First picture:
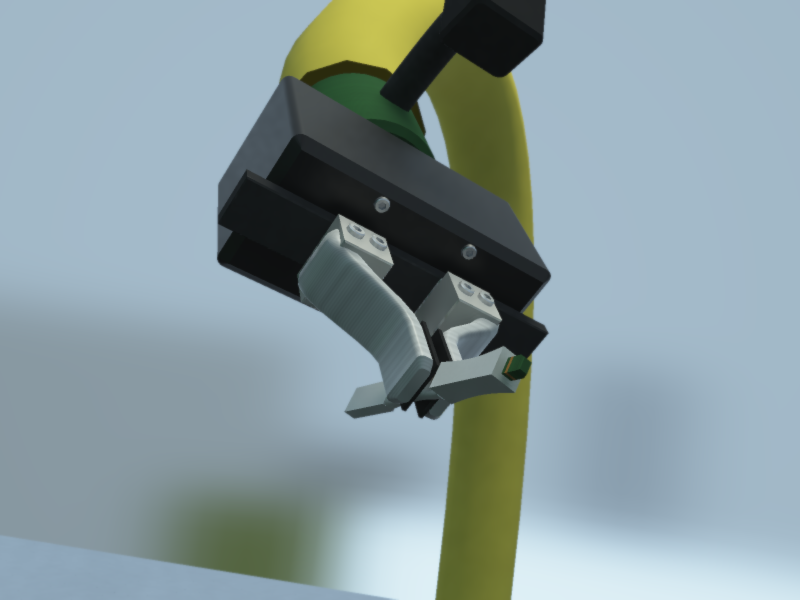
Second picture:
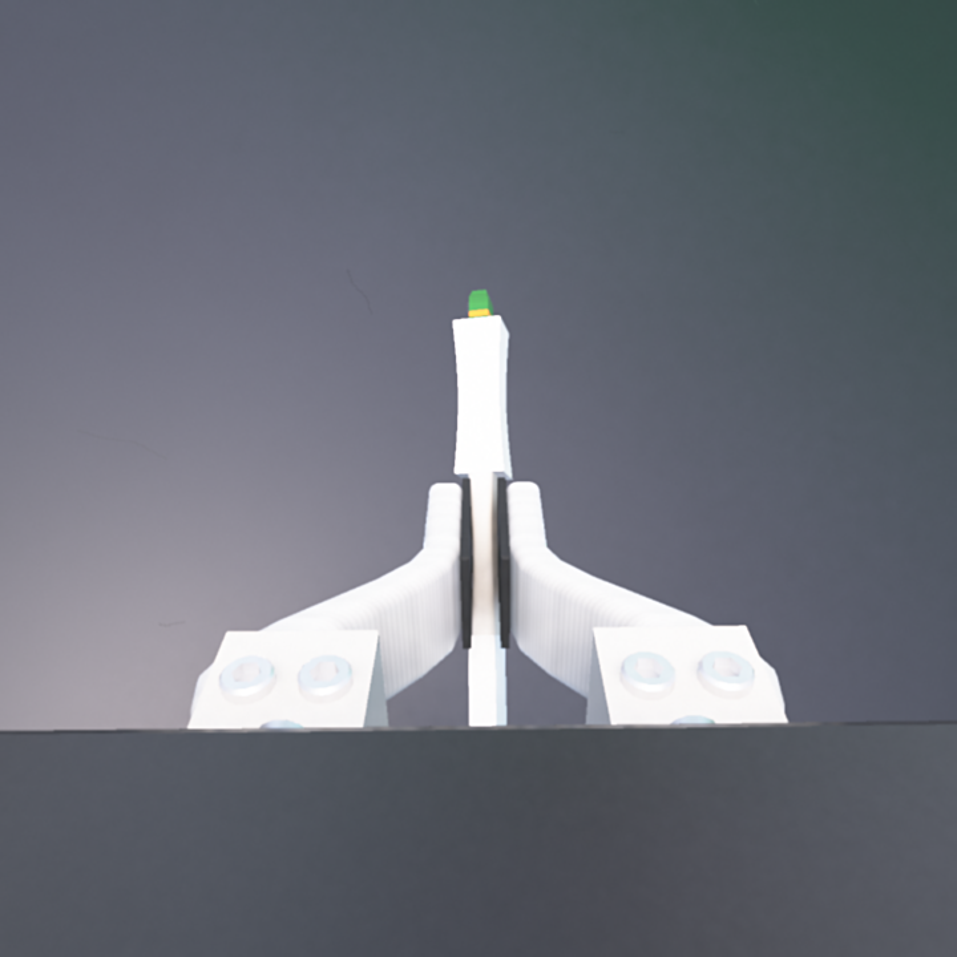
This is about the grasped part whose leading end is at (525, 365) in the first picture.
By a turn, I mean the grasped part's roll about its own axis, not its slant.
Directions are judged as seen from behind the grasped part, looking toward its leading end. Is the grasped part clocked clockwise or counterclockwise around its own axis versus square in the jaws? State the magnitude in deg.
counterclockwise, 12 degrees
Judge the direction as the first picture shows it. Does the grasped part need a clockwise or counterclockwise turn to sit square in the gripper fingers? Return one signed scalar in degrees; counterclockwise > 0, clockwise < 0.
+12
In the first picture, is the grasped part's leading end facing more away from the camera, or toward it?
toward
